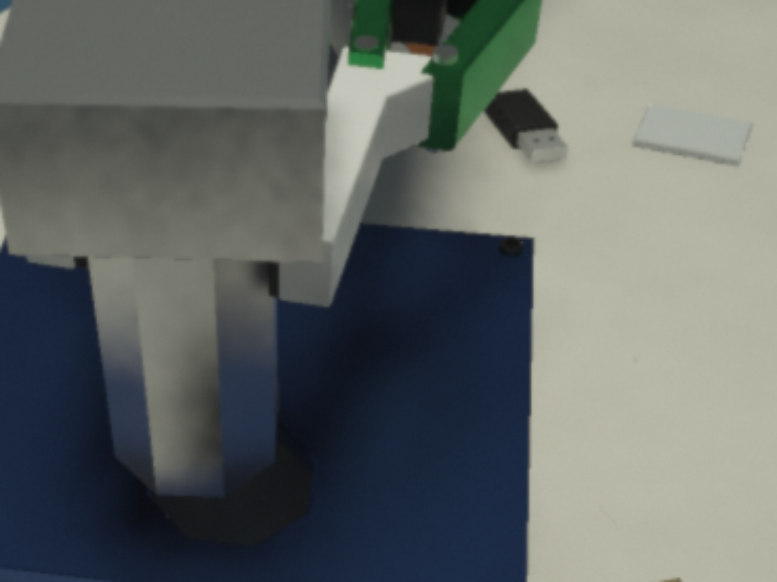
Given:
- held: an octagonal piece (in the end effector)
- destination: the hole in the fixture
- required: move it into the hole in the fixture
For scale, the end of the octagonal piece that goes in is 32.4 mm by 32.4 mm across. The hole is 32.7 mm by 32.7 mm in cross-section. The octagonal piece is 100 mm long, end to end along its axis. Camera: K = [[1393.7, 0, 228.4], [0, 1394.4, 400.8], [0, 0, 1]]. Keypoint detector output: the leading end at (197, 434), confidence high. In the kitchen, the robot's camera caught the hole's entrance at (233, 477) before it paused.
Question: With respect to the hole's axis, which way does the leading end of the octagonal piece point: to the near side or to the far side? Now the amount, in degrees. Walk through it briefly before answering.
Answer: If it were straight, the octagonal piece would be seen about 41° from end-on
It's seen about 41° from end-on
Its back end leans 41 - 41 = 0°
Final answer: 0°
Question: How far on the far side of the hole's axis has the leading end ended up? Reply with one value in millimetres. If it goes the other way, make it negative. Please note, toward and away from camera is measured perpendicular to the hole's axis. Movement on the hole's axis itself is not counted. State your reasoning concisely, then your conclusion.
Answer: Leading end at (197, 434), hole at (233, 477)
Gap along the axis ≈ 10.9 mm
Pushed straight in, it lands at (199, 467)
Its miss has a component of 11.2 px to the far side
Scale that way ≈ 3.68 px/mm
Offset = 11.2 / 3.68 = 3.0 mm
Final answer: 3.0
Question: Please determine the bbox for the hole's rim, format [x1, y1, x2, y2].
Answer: [152, 417, 313, 542]
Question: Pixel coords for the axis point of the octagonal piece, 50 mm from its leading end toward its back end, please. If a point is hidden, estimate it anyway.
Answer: (185, 250)
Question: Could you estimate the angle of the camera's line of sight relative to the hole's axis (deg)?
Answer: 39°
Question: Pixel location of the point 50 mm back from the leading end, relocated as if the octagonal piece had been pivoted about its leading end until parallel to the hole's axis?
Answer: (185, 250)
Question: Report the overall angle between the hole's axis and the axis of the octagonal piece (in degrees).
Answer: 0°
